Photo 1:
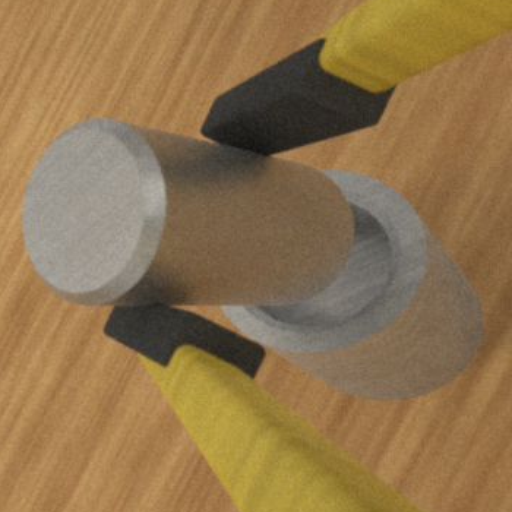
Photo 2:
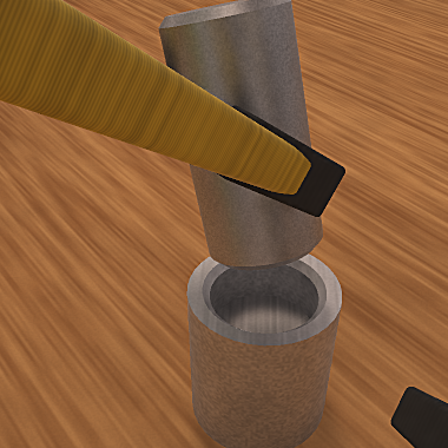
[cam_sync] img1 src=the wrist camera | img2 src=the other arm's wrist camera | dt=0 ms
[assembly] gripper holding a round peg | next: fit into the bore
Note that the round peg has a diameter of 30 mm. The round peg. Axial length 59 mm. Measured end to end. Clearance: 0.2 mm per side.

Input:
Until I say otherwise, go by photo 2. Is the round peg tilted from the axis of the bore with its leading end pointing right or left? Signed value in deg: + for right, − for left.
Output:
+13
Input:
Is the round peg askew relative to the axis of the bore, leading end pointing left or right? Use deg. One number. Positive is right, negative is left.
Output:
+13
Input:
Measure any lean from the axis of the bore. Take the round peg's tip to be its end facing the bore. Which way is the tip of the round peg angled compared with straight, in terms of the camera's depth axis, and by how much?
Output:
Toward the camera, 14°
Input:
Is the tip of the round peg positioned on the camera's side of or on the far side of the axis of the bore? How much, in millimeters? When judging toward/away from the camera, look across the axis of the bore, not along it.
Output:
0.0 mm
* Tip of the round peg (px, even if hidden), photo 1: [278, 233]
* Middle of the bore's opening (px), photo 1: [305, 257]
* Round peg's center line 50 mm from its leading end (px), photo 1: [115, 215]
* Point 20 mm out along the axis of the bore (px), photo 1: [267, 223]
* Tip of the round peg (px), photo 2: [266, 248]
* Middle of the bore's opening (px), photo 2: [264, 289]
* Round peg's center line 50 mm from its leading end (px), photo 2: [230, 47]
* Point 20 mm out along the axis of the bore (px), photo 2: [267, 230]
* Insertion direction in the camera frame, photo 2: [-0.01, 0.76, 0.65]
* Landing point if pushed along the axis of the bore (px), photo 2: [264, 289]
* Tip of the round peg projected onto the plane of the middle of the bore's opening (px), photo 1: [305, 257]
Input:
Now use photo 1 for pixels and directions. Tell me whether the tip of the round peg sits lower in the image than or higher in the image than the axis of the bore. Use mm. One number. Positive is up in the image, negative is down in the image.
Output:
0.0
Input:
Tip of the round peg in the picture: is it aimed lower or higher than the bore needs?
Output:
higher
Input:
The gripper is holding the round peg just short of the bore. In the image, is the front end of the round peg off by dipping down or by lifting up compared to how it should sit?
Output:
up
